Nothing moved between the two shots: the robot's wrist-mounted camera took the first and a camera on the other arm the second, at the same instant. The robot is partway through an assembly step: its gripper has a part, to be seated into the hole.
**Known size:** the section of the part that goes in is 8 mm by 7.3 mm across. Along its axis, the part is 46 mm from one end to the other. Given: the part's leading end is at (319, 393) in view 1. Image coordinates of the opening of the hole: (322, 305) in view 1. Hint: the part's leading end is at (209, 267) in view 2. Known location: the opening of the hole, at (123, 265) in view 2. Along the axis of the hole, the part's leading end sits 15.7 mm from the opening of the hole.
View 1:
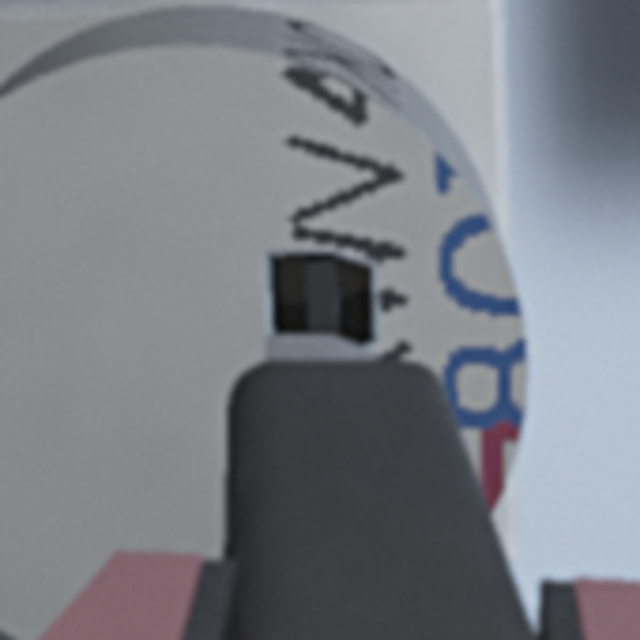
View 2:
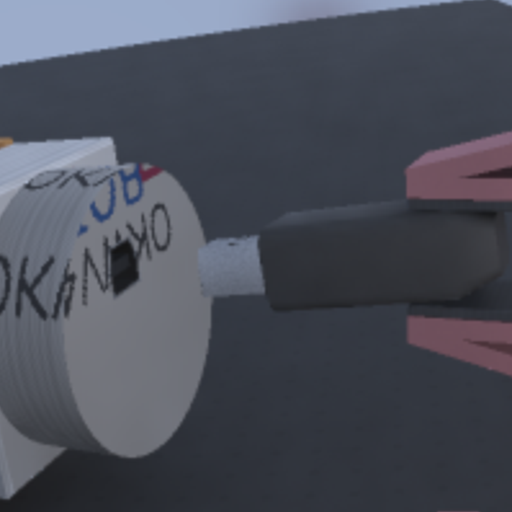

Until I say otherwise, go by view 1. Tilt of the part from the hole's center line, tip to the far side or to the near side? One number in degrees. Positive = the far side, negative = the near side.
1
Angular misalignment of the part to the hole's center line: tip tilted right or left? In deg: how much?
5° left
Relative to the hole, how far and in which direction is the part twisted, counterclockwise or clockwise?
It's twisted 5° clockwise.
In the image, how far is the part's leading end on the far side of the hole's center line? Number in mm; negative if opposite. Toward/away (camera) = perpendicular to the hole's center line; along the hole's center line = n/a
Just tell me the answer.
0.0
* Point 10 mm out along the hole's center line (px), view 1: (320, 358)
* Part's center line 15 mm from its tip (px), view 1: (338, 502)
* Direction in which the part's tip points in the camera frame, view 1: [-0.08, -0.15, 0.99]
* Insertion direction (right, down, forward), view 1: [0.00, -0.15, 0.99]
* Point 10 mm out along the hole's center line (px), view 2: (177, 266)
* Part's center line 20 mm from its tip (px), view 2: (329, 257)
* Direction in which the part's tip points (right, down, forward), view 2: [-0.80, 0.12, 0.59]
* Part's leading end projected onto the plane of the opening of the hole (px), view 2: (123, 265)
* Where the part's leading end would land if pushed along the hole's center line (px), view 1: (322, 306)
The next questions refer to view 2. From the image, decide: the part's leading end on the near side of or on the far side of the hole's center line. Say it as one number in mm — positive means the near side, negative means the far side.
0.0
